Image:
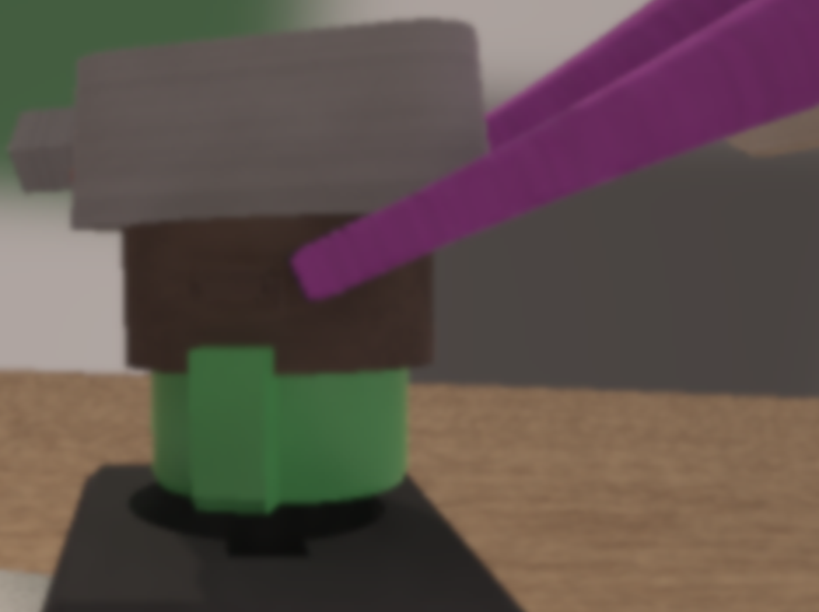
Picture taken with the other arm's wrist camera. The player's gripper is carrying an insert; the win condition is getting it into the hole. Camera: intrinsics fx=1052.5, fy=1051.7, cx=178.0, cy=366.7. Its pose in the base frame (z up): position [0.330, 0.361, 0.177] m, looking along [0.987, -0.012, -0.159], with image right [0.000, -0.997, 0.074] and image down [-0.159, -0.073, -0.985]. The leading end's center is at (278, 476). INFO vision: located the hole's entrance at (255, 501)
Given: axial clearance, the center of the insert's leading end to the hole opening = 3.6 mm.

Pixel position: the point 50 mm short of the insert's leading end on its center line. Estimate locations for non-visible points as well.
(271, 72)
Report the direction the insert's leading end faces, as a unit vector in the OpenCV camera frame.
[0.03, 1.00, 0.09]
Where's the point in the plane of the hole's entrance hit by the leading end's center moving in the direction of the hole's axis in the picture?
(278, 504)
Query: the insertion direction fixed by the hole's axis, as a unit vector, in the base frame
[-0.01, -0.07, -1.00]
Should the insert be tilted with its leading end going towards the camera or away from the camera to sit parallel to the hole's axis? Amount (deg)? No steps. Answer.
Away, 3.7°
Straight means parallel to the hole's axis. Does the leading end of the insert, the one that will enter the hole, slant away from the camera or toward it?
toward
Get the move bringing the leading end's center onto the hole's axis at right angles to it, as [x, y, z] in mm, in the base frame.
[1.2, 2.9, -0.2]
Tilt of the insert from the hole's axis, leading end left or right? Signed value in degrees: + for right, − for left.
1.8
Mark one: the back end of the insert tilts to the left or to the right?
left
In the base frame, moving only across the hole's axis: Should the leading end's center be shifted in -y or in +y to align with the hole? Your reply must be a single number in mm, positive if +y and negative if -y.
2.9
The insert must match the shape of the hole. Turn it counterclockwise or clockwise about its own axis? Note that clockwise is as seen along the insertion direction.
Counterclockwise
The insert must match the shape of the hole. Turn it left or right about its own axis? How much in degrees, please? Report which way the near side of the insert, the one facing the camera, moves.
Right, 20.2°
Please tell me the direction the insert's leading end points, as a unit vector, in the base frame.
[-0.07, -0.10, -0.99]
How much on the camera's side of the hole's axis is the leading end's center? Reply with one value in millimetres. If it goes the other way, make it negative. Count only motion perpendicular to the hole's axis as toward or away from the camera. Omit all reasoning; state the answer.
0.9
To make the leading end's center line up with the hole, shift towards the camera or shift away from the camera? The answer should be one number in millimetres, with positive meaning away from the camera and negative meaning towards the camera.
0.9
